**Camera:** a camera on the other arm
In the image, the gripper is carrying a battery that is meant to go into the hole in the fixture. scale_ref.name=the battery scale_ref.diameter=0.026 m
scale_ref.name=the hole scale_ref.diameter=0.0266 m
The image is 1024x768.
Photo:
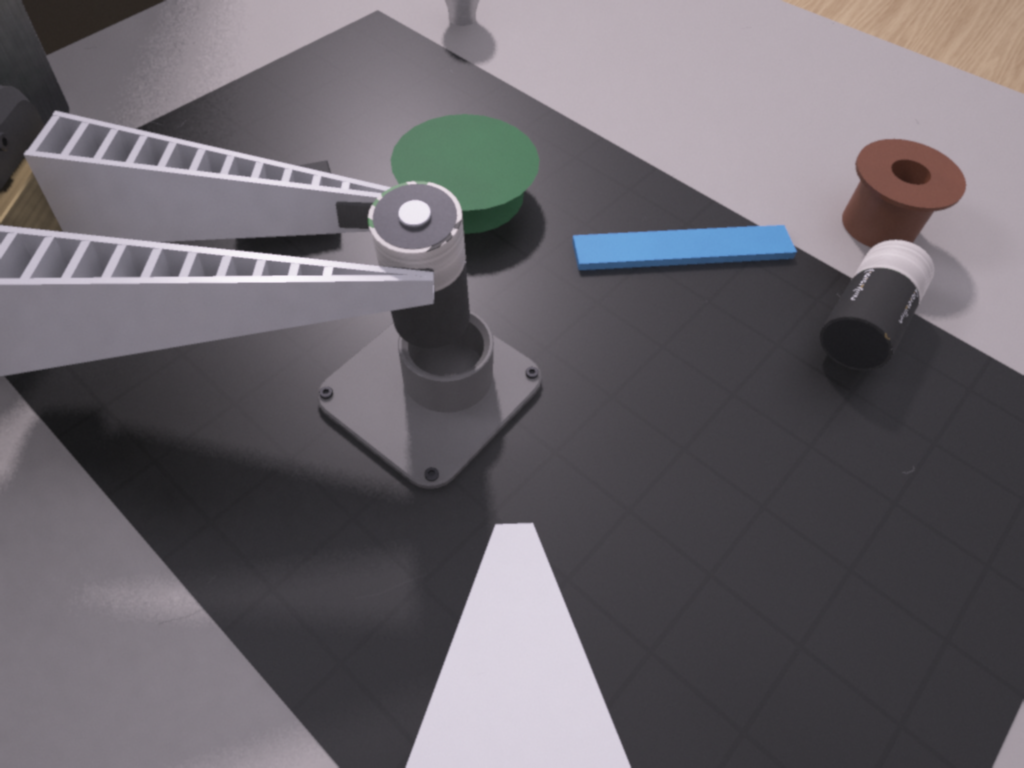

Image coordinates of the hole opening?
[445, 341]

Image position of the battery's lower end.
[431, 316]

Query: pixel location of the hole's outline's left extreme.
[407, 344]

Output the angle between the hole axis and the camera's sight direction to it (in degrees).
38°

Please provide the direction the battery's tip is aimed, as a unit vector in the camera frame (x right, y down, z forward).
[0.00, 0.47, 0.88]

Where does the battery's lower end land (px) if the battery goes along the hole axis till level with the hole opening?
[433, 334]

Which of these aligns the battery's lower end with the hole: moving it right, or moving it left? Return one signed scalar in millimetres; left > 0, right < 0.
-4.2

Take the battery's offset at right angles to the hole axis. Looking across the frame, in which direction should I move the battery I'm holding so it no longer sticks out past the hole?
To the right.

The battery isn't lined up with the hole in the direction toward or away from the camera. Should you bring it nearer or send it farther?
Nearer

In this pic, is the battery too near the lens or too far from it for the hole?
Too far

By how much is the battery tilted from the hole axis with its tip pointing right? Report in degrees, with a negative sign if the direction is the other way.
+3

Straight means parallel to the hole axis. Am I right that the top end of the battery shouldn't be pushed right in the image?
No

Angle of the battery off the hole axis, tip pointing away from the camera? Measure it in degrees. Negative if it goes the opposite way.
+6

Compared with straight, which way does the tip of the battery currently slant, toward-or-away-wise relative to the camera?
Away from the camera

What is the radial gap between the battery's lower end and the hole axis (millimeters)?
5.6 mm
